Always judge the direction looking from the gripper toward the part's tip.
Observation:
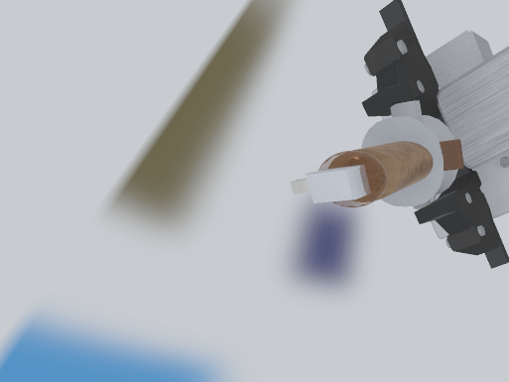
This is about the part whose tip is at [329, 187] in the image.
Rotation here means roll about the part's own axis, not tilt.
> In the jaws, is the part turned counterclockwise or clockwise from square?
counterclockwise

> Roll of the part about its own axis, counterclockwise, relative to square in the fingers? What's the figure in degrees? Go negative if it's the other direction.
17.3
